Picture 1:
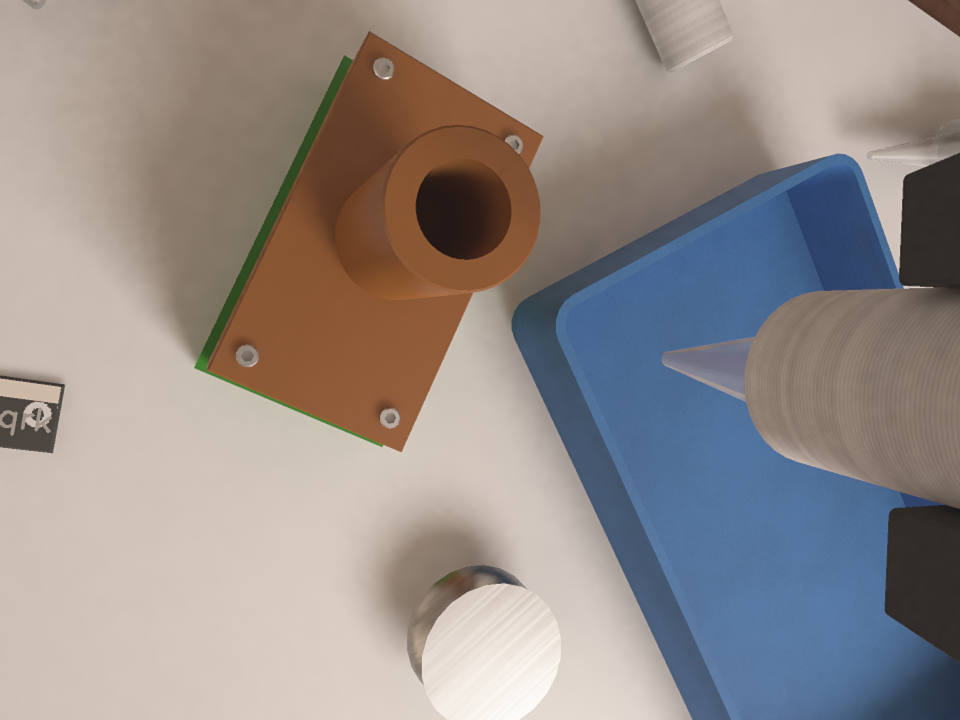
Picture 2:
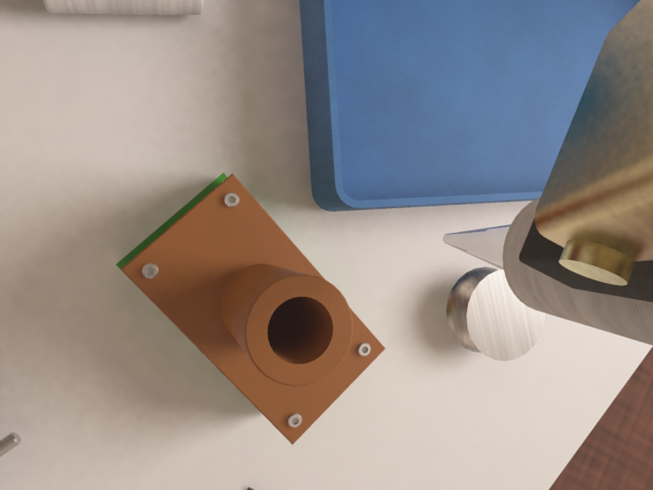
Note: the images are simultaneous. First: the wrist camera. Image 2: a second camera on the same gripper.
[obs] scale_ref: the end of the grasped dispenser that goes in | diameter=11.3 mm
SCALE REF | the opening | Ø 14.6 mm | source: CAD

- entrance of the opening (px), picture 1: (464, 209)
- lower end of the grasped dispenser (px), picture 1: (668, 358)
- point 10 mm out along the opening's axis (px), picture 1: (487, 199)
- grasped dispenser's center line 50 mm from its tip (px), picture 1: (941, 393)
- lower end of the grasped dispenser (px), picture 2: (447, 238)
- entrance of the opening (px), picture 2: (300, 330)
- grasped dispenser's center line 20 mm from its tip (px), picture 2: (501, 246)
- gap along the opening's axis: 5.7 mm
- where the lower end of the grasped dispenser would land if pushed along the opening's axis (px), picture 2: (434, 238)
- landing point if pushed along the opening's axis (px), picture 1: (648, 357)
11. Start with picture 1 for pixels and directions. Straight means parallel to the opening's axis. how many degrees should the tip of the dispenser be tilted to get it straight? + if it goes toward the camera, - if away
+4°
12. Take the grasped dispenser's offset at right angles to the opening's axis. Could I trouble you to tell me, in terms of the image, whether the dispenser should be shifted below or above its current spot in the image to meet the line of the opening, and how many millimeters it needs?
Above, 24.7 mm
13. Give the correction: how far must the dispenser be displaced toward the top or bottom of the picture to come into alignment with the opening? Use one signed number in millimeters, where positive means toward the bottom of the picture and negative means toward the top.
-24.7 mm
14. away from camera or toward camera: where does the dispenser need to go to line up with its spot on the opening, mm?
toward camera, 28.2 mm
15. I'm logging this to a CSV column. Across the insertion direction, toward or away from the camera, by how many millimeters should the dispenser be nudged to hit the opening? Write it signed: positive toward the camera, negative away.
28.2
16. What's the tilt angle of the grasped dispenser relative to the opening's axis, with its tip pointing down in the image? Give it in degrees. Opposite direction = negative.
0
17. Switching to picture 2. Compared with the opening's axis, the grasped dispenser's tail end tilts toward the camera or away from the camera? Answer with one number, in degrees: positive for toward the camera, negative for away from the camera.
0
